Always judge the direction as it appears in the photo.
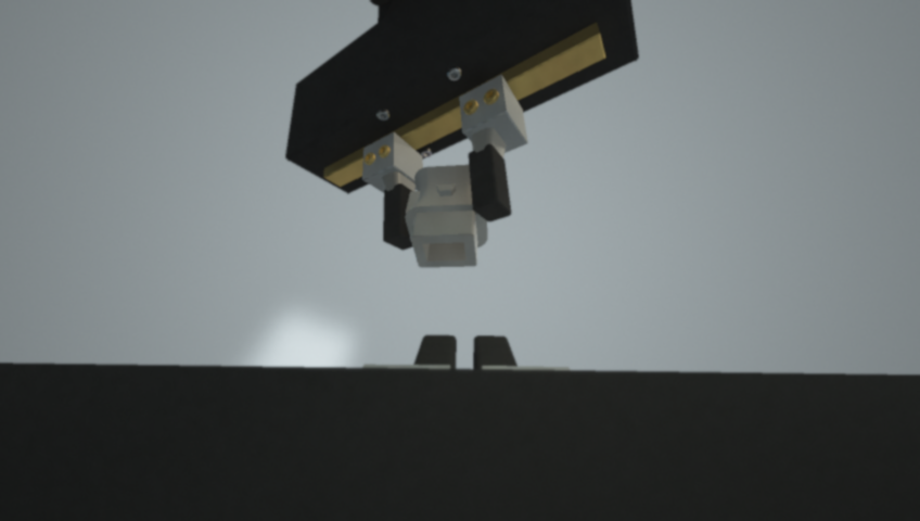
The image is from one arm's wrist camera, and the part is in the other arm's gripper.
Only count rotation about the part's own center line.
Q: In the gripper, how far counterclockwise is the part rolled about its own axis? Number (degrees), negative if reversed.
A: -25
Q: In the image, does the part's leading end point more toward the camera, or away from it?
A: toward
